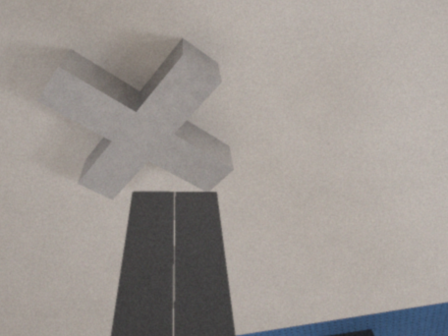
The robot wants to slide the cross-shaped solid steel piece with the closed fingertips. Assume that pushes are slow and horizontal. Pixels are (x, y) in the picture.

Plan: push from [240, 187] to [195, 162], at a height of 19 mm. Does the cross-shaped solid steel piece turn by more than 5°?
No.
